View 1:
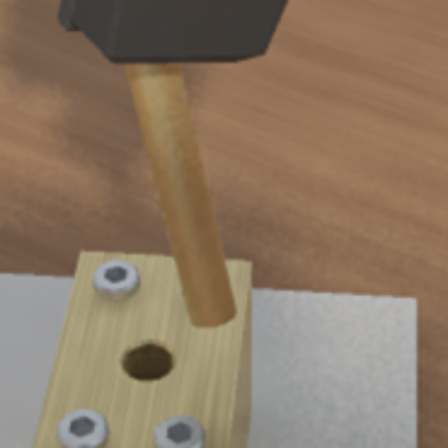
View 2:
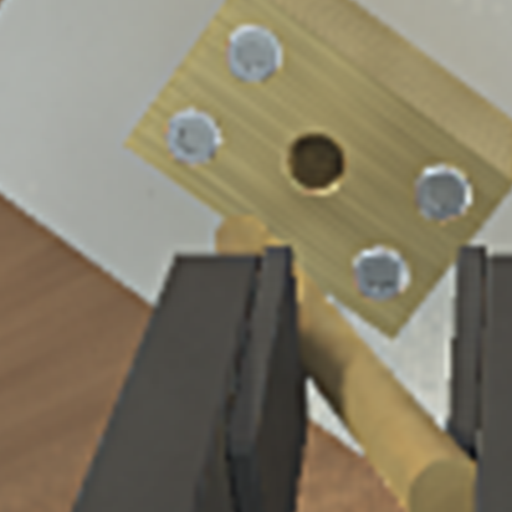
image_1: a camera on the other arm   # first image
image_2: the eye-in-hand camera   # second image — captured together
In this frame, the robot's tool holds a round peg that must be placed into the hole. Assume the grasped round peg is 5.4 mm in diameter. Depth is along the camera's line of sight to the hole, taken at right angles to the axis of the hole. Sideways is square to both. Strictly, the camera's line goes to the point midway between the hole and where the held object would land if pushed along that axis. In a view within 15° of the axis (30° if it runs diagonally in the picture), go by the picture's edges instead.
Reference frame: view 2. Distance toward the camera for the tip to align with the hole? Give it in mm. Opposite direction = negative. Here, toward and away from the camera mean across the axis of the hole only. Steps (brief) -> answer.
View 2: tip at (240, 240), hole at (315, 163)
View 1: tip at (213, 315), hole at (148, 360)
Let g be the gap along the axis, d the offset away from view 2's camera, and s the offset to the right in view 2
s ≈ -2.7 mm
In view 2 it looks 10.1 mm out along the axis: 0.25 g + 0.97 d + 0.03 s = 10.1
In view 1 it looks 4.2 mm out along the axis: 0.66 g - 0.07 d + 0.74 s = 4.2
Solving: g = 10.2 mm, d = 7.9 mm
So: 7.9

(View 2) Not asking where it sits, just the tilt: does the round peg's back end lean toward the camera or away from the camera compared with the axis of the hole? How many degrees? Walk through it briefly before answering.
Tip at (240, 240)
50 mm back along its center line: (375, 408)
If it were straight, that would be at (132, 424)
The difference has a component of 116.4 px toward the camera
At about 12.74 px/mm, that's 116.4 / 12.74 = 9.1 mm
Its back end leans asin(9.1 / 50) = 10° that way, so its tip points away from the camera
So: Toward, 10 deg

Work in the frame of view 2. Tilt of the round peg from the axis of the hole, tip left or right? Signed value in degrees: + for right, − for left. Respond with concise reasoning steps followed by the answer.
Tip at (240, 240)
50 mm back along its center line: (375, 408)
If it were straight, that would be at (132, 424)
The difference has a component of 205.4 px right
At about 13.83 px/mm, that's 205.4 / 13.83 = 14.9 mm
Its back end leans asin(14.9 / 50) = 17° that way, so its tip points left
So: -17

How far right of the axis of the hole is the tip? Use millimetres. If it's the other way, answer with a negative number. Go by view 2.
-2.7
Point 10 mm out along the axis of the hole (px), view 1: (143, 301)
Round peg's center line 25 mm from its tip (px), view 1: (161, 103)
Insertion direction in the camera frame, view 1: [-0.02, 0.68, 0.73]
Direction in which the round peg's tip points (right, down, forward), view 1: [0.18, 0.85, 0.50]
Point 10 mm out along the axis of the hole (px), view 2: (303, 187)
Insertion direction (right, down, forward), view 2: [0.02, -0.25, 0.97]
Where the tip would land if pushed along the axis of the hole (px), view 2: (256, 214)
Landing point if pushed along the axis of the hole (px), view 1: (215, 376)

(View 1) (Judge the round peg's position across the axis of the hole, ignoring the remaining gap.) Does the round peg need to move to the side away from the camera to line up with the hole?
Yes

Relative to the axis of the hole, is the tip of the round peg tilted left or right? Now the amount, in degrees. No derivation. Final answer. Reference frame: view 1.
Right, 10 deg
